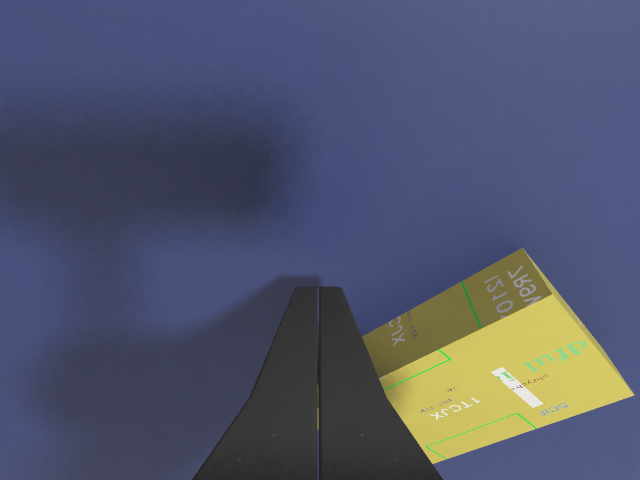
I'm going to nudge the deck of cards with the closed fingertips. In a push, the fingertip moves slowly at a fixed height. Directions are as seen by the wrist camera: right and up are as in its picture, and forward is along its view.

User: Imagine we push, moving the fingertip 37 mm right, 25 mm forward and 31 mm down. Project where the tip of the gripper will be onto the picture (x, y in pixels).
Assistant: (425, 371)

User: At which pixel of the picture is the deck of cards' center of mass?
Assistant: (451, 382)

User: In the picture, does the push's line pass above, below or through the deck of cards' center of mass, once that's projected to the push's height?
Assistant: Through it

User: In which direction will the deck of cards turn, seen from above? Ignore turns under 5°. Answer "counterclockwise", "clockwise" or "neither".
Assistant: neither

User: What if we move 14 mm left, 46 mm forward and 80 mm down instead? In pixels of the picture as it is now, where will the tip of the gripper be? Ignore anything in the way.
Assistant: (285, 473)
